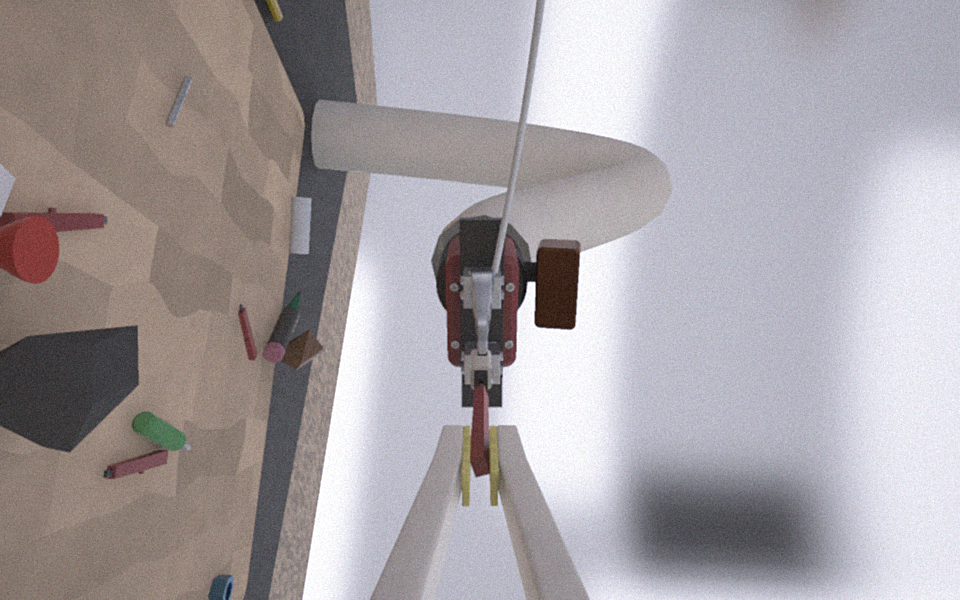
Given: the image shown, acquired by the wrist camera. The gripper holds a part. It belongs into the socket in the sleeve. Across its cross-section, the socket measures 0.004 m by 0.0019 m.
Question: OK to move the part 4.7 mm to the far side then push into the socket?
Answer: Not yet. Twist the part 18° clockwise, as seen from its back end. Then make that move, and guide it straight in.
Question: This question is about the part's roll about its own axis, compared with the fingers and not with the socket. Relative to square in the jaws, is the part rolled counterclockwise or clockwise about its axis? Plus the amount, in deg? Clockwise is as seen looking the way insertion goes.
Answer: Unclear from this view: probably between 3° clockwise and 28° counterclockwise. A closer look or another angle would help.
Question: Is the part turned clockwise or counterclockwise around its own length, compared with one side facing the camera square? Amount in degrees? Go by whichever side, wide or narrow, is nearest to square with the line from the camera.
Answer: Can't tell exactly from this view: probably between 2° counterclockwise and 34° counterclockwise. I'd look again from closer, or from another side.
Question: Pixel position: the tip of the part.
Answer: [481, 387]
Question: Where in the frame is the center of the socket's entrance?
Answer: [481, 384]
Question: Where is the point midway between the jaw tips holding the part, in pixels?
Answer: [479, 441]
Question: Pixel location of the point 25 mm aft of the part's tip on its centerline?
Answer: [480, 417]
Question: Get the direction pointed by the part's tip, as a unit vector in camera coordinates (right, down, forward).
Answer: [0.01, -0.31, 0.95]
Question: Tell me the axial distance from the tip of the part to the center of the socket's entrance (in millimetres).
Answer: 11.2
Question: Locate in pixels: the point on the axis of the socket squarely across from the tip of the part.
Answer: [481, 397]
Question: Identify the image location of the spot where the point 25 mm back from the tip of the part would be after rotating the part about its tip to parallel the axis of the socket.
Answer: [481, 419]
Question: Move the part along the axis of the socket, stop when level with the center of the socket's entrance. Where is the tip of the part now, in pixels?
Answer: [481, 374]
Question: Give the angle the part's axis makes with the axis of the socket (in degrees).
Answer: 1
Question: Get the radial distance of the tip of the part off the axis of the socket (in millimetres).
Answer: 4.8
